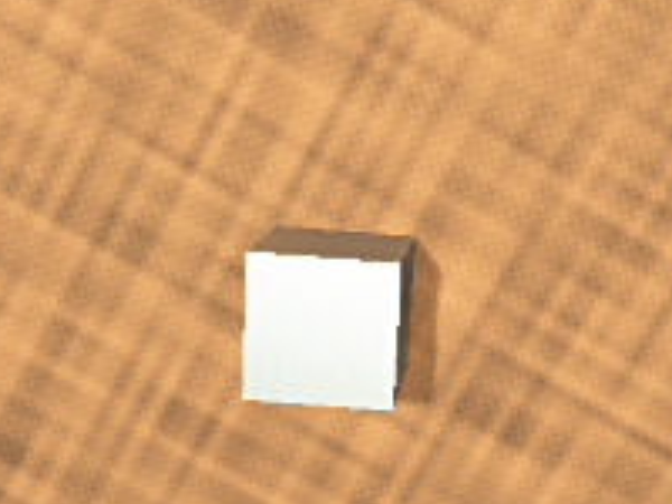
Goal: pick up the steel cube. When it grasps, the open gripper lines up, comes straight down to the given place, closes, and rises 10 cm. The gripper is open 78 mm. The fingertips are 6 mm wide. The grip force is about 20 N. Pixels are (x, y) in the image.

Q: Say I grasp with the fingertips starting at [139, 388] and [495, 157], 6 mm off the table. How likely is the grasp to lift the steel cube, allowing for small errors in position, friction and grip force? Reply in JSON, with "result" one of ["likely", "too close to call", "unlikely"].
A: {"result": "unlikely"}
